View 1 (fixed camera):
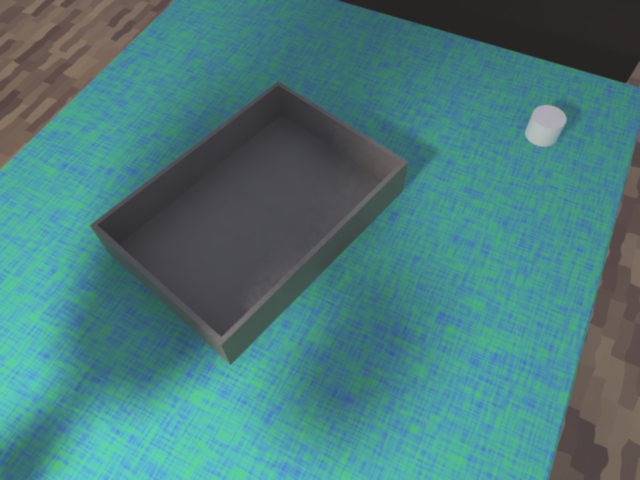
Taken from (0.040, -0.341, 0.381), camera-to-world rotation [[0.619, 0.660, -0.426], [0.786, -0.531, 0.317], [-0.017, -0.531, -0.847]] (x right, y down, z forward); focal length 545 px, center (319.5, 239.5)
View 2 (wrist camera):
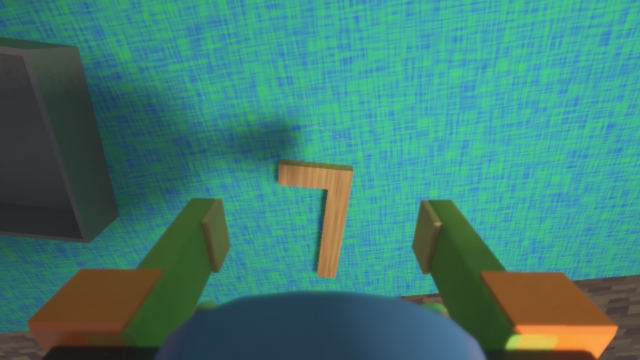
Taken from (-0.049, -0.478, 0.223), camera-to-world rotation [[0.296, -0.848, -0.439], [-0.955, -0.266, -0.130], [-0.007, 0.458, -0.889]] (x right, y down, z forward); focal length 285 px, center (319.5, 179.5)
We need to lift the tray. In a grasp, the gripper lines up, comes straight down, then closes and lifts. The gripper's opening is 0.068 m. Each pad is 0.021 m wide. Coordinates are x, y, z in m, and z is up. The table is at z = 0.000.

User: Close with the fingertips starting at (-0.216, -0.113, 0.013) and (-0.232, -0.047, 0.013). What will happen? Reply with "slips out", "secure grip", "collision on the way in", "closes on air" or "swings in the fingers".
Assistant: collision on the way in

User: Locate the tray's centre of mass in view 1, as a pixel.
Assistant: (258, 212)
